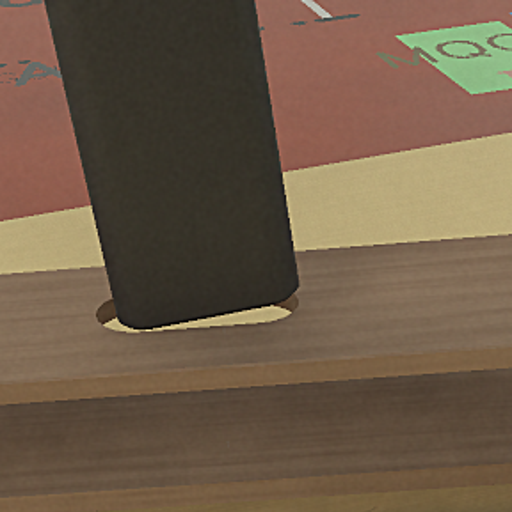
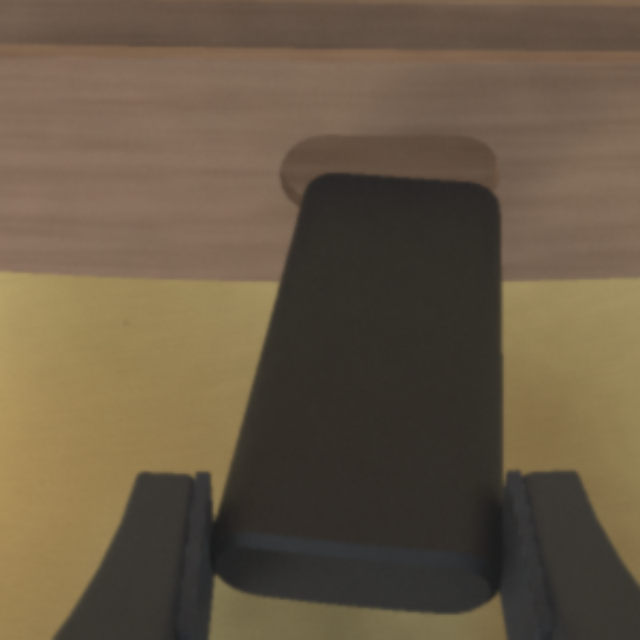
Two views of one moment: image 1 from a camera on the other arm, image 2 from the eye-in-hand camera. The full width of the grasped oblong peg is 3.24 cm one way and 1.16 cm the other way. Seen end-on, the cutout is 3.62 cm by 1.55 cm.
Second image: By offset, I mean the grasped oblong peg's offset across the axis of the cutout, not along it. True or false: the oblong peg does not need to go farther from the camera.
True
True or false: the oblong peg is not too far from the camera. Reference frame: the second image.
False
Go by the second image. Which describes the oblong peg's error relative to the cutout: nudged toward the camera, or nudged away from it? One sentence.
It's nudged away from the camera.
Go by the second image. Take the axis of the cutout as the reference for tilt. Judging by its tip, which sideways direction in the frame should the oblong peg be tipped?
Left
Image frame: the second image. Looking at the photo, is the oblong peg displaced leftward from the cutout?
No
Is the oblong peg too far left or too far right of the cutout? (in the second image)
right
